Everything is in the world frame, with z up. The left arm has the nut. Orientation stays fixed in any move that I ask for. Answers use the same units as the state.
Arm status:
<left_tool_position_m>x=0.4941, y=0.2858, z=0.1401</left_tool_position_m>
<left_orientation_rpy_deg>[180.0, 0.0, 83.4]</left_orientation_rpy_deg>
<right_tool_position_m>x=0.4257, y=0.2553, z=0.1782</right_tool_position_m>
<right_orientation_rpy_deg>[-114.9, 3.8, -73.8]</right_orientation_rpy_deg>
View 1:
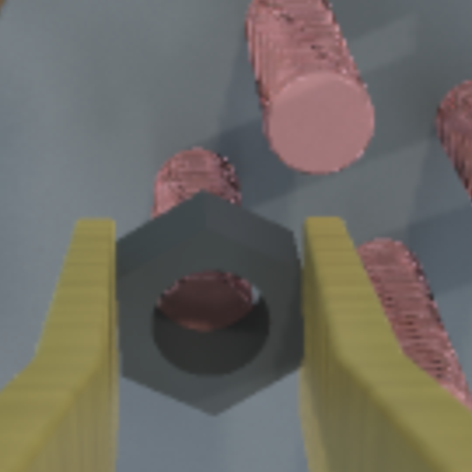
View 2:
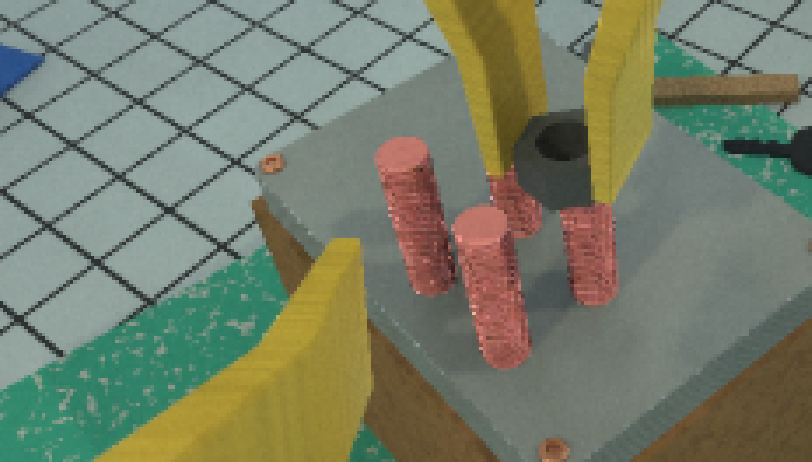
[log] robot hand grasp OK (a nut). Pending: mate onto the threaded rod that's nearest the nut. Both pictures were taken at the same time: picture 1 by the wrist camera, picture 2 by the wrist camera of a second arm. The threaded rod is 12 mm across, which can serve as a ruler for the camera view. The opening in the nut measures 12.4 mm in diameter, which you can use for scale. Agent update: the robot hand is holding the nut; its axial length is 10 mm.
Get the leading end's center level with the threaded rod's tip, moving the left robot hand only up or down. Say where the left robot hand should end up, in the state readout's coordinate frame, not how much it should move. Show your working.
Now at x=0.4941, y=0.2858, z=0.1401
Move by x=0.0000, y=0.0000, z=-0.0005
x: 0.4941 + 0.0000 = 0.4941
y: 0.2858 + 0.0000 = 0.2858
z: 0.1401 - 0.0005 = 0.1396
=> x=0.4941, y=0.2858, z=0.1396
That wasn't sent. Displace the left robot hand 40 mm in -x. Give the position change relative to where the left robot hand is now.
x=-0.0400, y=0.0000, z=0.0000
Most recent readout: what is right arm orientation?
[-114.9, 3.8, -73.8]
